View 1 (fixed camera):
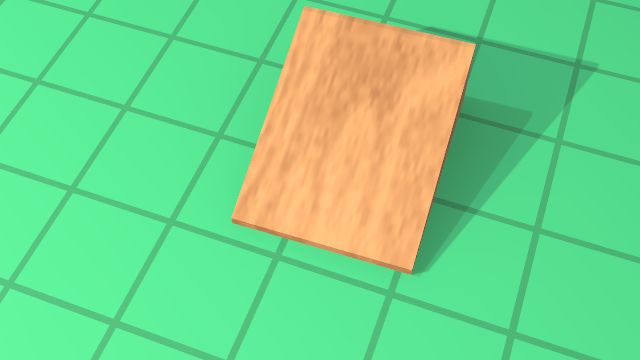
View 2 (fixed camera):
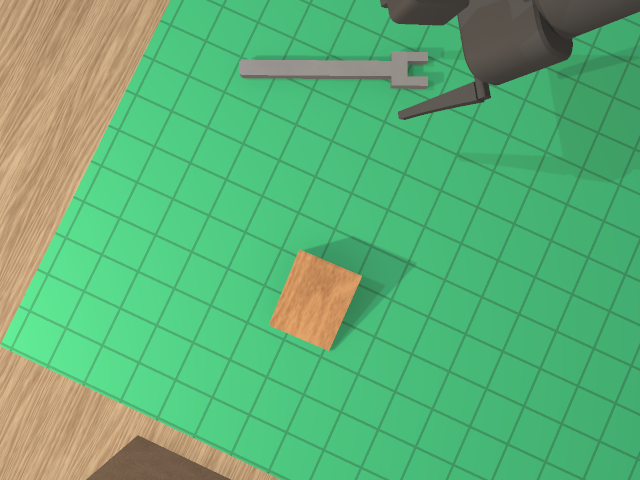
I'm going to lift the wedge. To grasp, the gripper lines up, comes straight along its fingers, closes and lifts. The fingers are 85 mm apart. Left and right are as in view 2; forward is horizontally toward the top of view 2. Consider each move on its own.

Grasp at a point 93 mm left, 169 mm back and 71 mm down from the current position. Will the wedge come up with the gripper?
No.

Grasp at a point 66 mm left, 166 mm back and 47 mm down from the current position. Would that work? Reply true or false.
false

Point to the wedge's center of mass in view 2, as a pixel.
(318, 290)
